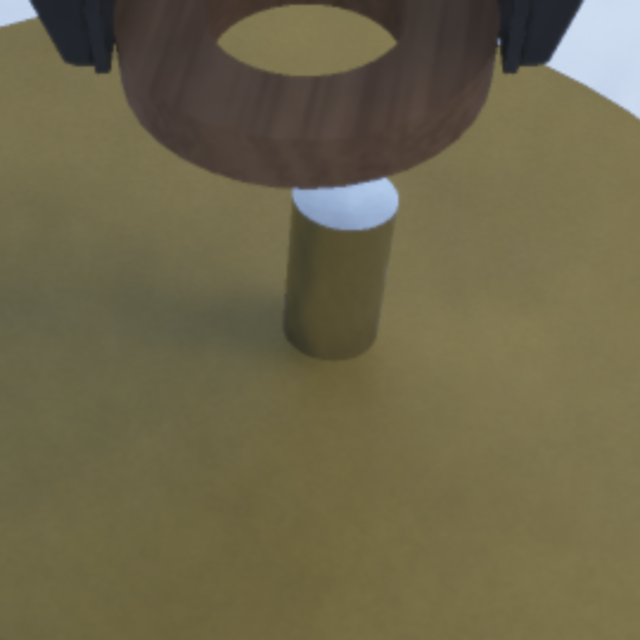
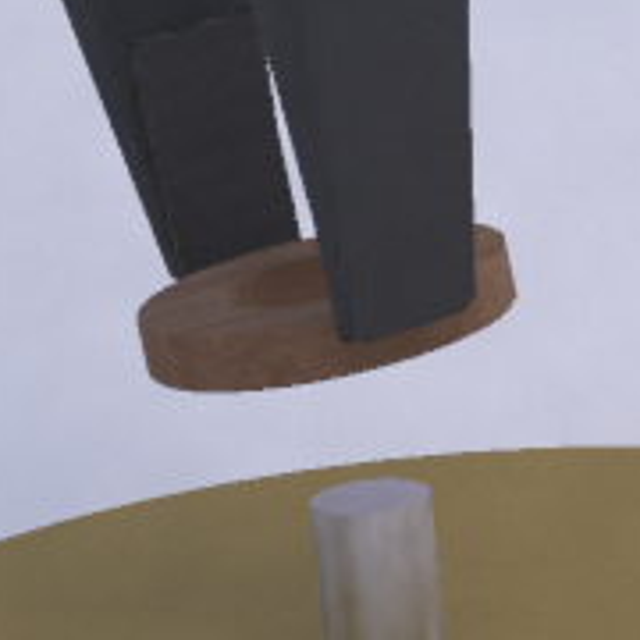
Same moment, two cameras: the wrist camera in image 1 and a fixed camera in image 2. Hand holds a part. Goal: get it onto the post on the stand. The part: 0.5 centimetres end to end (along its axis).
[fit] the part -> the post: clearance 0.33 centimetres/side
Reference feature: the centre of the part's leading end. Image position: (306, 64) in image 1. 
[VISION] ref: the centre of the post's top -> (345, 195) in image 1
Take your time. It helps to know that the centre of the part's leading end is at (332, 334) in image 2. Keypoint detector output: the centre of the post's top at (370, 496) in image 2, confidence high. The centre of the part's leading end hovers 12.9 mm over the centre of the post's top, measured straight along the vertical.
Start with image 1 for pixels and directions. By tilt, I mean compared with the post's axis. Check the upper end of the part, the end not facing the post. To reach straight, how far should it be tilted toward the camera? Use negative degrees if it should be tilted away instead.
-5°

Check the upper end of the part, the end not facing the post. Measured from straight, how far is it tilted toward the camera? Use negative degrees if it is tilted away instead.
5°

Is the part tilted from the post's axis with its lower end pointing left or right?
Right

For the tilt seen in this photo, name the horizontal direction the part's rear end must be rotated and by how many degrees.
Right, 4°

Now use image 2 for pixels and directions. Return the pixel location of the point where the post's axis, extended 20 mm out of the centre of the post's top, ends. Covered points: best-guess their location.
(345, 262)

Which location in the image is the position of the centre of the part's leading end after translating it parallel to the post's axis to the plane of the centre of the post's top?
(348, 484)

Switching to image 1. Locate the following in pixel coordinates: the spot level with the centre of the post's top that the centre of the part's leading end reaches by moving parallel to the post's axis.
(296, 192)
